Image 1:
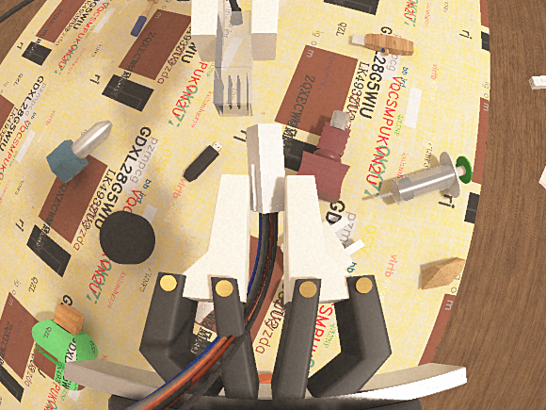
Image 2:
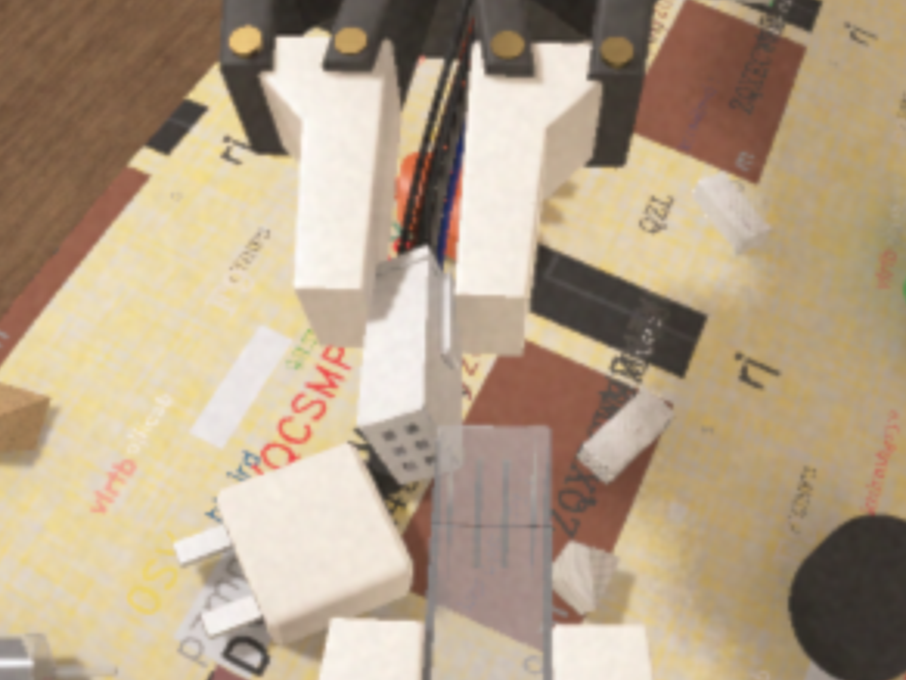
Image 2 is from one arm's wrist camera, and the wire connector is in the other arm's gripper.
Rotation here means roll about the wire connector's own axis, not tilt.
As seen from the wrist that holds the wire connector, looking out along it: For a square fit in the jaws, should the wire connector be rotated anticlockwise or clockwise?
anticlockwise

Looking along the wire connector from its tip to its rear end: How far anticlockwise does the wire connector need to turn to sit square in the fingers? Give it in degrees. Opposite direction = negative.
-23

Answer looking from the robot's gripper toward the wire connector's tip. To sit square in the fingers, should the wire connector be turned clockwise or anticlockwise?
anticlockwise

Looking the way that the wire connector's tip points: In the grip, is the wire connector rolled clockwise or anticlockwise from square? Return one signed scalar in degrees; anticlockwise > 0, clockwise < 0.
-23

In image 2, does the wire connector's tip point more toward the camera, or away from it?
toward
